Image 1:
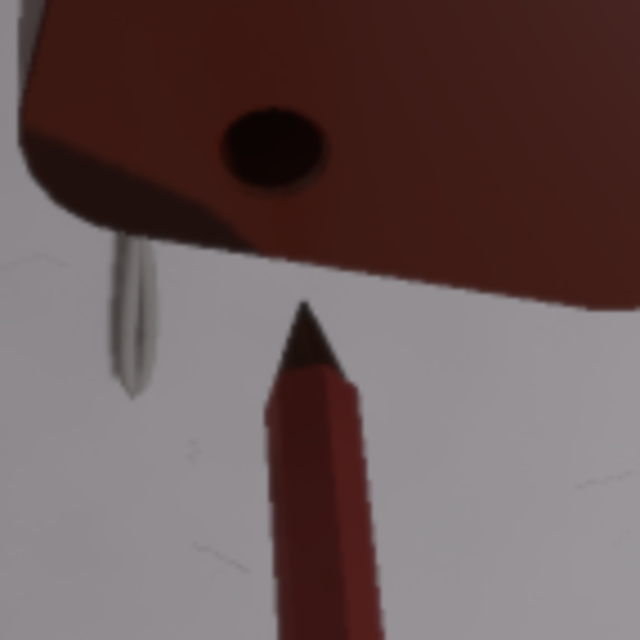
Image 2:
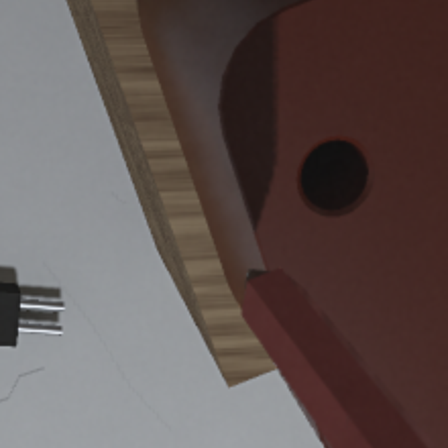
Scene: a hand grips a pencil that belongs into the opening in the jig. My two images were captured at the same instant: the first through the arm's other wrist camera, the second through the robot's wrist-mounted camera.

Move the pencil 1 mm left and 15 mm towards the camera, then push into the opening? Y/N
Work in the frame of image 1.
Yes. It's already straight, so go ahead.
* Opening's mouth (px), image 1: [271, 153]
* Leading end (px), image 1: [303, 303]
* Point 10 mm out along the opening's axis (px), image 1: [281, 233]
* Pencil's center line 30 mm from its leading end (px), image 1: [324, 562]
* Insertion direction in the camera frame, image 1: [-0.16, -0.70, 0.70]
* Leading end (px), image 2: [250, 272]
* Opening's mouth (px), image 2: [335, 176]
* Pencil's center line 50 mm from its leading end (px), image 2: [366, 424]
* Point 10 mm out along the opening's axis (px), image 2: [358, 201]
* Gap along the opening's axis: 2 mm
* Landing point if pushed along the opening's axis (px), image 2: [246, 266]
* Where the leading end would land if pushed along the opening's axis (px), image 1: [301, 286]
